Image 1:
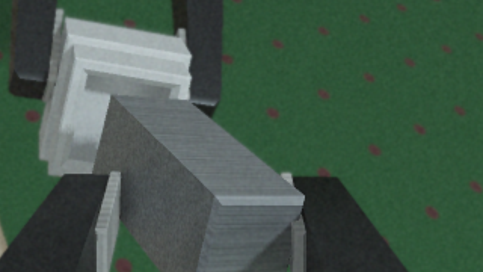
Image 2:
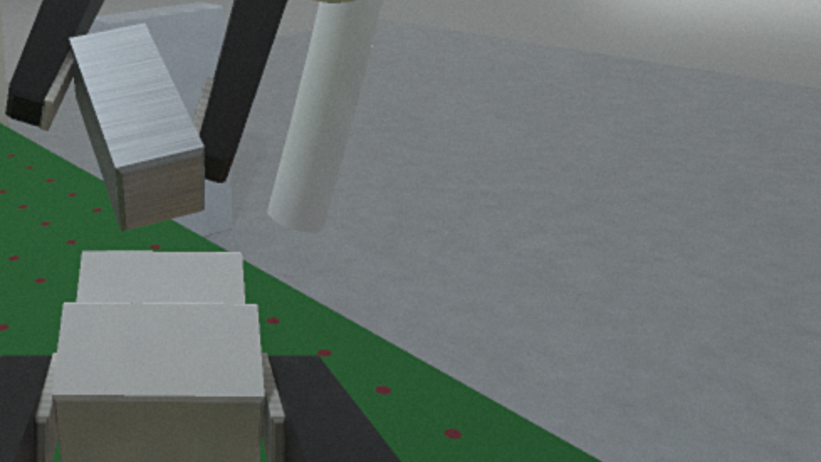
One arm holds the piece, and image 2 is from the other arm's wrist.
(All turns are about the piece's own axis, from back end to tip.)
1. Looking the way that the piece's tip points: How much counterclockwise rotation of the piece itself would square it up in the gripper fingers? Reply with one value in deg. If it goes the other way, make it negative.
15.1
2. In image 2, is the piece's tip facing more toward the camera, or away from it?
Toward
